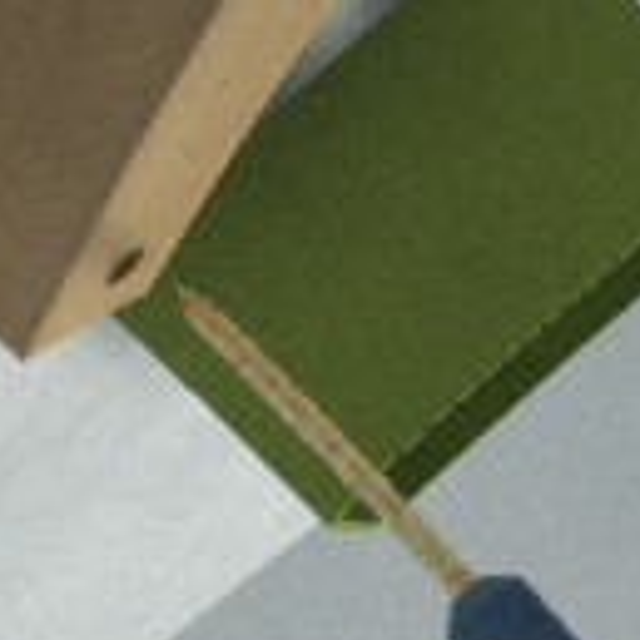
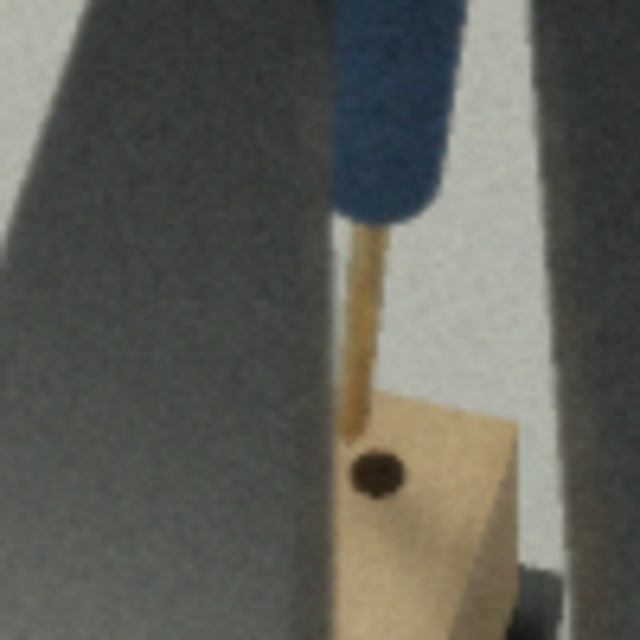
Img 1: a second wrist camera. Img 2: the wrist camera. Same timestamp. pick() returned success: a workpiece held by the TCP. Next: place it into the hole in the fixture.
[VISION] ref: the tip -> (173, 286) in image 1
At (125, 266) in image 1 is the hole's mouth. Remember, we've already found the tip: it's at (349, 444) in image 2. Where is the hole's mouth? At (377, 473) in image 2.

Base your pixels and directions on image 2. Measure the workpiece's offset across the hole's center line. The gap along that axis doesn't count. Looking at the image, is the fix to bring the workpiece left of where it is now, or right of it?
The fix is to bring it right.
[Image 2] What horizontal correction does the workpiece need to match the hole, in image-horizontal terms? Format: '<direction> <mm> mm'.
right 1.9 mm
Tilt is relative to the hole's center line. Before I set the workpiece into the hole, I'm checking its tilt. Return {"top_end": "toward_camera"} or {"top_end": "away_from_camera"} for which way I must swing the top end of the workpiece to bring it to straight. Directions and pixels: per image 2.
{"top_end": "away_from_camera"}
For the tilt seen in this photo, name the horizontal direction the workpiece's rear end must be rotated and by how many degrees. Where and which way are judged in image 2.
Left, 4.9°
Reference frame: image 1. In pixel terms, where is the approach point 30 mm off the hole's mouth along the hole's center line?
(374, 509)
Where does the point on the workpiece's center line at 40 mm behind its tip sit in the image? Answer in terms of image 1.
(494, 620)
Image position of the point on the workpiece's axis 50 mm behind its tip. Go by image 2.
(387, 61)
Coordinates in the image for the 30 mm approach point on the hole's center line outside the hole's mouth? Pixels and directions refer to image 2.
(357, 233)
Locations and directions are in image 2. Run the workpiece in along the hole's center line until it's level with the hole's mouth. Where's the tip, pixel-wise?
(352, 471)
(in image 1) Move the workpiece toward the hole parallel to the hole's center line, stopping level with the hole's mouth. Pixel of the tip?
(141, 256)
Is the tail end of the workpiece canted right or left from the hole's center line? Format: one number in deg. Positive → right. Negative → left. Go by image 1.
-1.1
